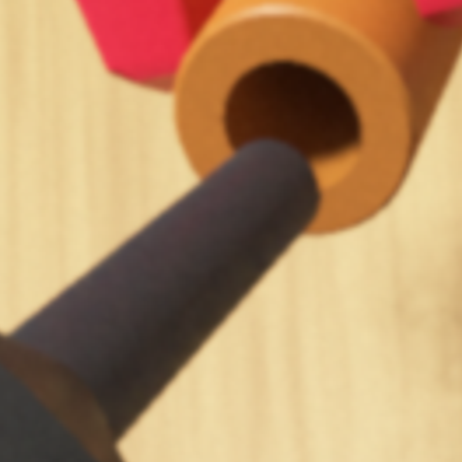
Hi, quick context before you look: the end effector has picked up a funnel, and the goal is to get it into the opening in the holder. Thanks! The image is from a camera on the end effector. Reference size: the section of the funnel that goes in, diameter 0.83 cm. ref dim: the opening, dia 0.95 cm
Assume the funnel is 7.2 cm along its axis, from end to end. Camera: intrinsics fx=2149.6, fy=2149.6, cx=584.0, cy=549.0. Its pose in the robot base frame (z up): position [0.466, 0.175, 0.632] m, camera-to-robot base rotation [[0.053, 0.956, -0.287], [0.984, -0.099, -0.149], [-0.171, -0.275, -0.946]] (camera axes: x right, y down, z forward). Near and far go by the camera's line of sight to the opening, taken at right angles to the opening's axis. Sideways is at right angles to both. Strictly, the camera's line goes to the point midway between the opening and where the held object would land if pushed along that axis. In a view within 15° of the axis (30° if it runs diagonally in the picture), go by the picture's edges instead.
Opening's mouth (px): (292, 126)
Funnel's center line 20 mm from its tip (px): (147, 309)
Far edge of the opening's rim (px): (262, 181)
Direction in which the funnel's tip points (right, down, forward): [0.24, -0.49, 0.84]
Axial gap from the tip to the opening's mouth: 5.7 mm
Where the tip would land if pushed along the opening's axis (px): (293, 152)
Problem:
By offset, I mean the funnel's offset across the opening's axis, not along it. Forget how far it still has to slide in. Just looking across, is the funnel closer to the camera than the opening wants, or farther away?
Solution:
farther away
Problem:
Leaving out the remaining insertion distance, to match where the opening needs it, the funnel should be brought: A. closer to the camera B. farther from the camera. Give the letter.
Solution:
A
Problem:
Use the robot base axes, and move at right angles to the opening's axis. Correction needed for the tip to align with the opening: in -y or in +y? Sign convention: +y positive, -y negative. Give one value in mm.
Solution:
0.4
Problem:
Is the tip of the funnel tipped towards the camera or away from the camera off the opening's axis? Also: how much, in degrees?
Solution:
0.9° away
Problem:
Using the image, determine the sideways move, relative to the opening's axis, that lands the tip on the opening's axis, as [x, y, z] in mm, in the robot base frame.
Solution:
[-1.1, 0.4, 1.4]
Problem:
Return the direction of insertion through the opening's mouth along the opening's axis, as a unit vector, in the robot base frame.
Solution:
[-0.77, 0.06, -0.63]
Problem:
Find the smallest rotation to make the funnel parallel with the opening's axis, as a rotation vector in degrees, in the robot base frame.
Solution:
[-3, 6, 5]
